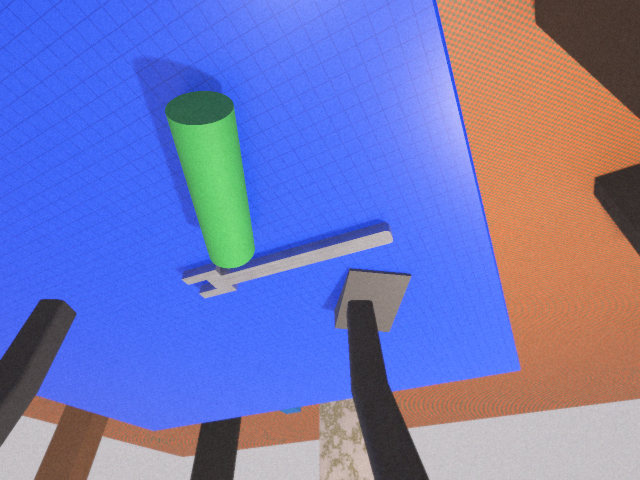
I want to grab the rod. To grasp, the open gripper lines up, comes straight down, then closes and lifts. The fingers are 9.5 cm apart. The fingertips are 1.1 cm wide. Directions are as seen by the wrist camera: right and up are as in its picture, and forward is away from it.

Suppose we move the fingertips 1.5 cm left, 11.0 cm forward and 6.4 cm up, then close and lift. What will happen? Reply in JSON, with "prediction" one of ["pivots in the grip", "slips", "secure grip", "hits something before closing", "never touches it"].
{"prediction": "secure grip"}

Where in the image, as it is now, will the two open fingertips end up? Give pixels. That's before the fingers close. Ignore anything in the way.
[164, 177] and [311, 178]

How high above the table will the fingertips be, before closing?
1.6 cm
